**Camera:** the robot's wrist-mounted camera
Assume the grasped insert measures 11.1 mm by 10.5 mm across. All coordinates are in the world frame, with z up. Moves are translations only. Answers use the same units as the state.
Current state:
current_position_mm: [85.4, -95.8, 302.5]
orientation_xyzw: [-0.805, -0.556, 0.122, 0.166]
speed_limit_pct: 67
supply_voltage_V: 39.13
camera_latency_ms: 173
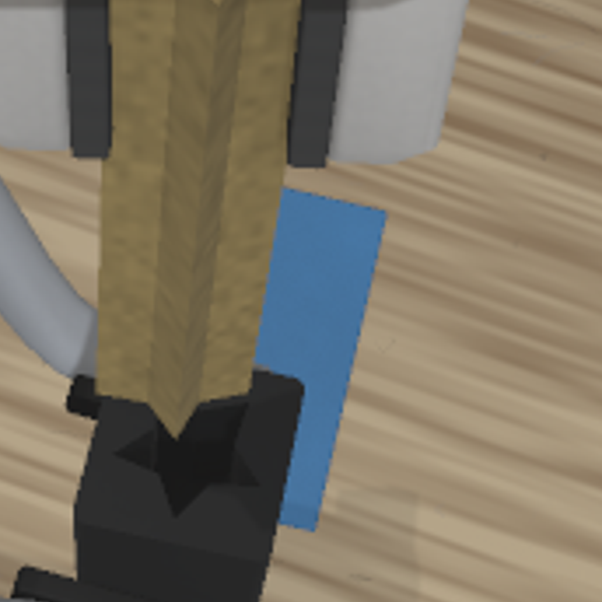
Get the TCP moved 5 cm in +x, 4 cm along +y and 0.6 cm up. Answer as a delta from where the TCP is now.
[50.0, 40.0, 6.0]
